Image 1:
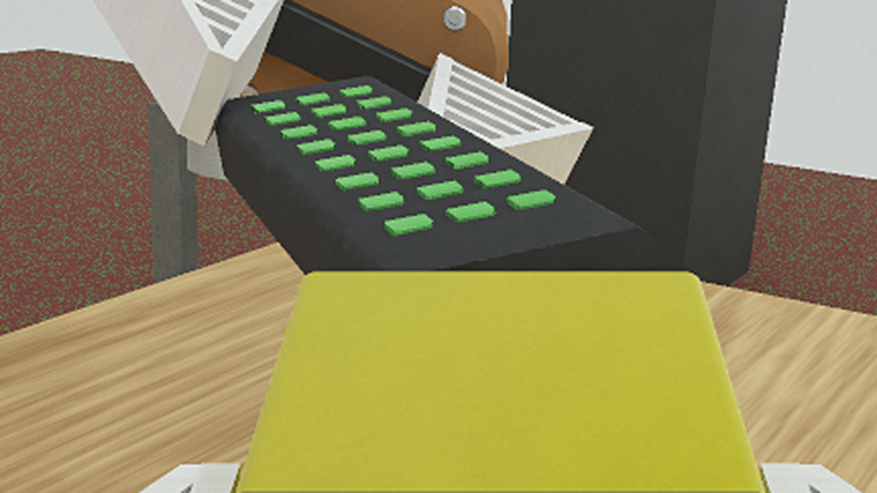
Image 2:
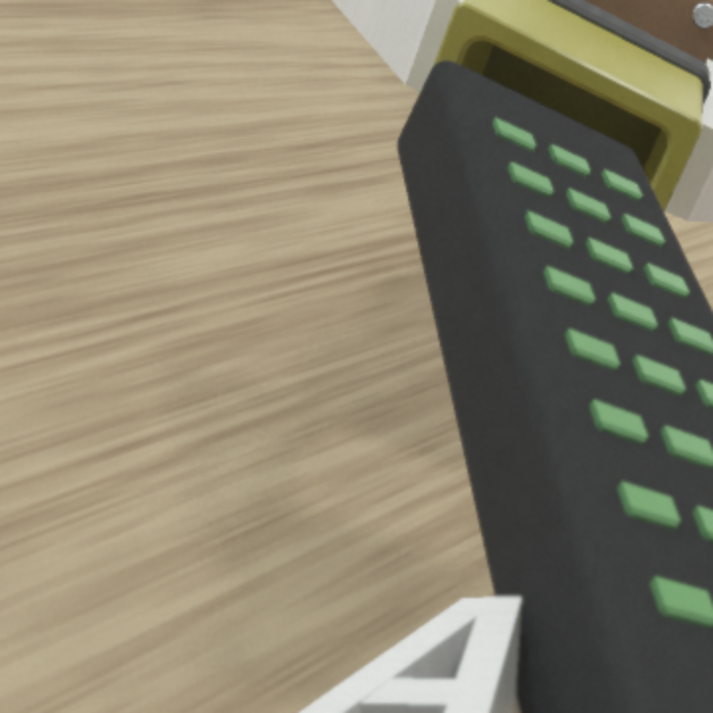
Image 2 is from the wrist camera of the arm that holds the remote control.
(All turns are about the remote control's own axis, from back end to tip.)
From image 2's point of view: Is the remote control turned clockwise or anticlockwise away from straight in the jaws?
clockwise
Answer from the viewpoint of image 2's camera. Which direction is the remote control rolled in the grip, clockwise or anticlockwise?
clockwise
